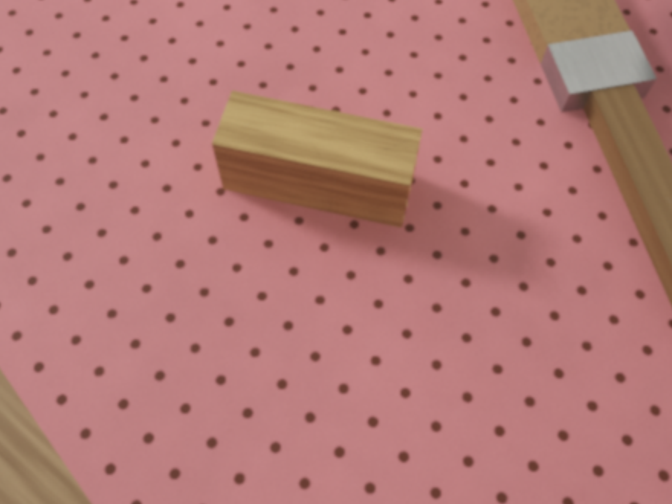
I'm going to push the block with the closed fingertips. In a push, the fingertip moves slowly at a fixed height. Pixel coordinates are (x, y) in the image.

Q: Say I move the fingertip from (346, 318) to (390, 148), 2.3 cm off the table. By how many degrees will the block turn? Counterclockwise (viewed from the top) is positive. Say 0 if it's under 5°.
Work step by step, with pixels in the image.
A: In the image, it goes mostly up.
The center of mass is at (318, 160). Projected to the push's height, it's at (318, 150).
The push's line passes right of the center of mass.
Pushing up, right of the center of mass, turns it counterclockwise.
Answer: 35
